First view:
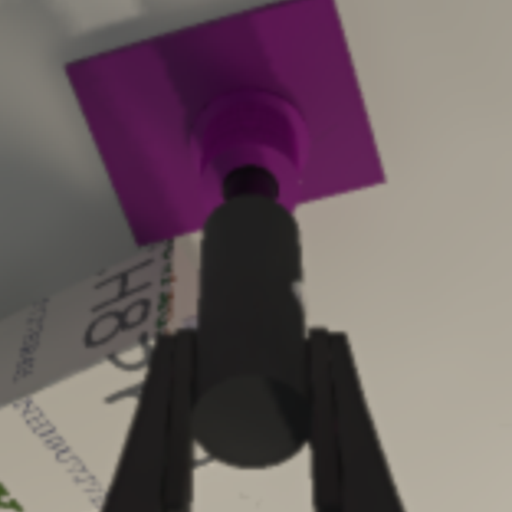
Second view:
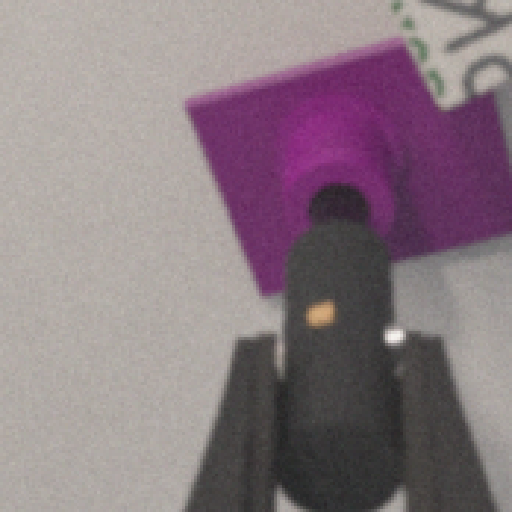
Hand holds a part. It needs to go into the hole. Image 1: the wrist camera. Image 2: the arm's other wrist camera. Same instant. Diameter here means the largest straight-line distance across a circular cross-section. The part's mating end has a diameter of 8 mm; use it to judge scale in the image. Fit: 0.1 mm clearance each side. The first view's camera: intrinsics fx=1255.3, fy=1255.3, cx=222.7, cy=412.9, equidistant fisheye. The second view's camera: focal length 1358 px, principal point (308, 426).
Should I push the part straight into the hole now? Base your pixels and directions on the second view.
Yes. It's lined up and straight, so push it straight in.
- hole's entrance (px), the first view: (250, 190)
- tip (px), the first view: (250, 189)
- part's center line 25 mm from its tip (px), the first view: (251, 276)
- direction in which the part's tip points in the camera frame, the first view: [0.01, -0.63, 0.78]
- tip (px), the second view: (338, 212)
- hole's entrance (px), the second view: (338, 210)
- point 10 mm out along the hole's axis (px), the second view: (338, 247)
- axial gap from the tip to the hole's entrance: 0.2 mm
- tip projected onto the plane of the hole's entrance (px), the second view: (338, 211)
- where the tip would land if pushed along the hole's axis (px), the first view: (250, 189)
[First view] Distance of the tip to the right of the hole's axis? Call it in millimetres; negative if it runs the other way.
0.0
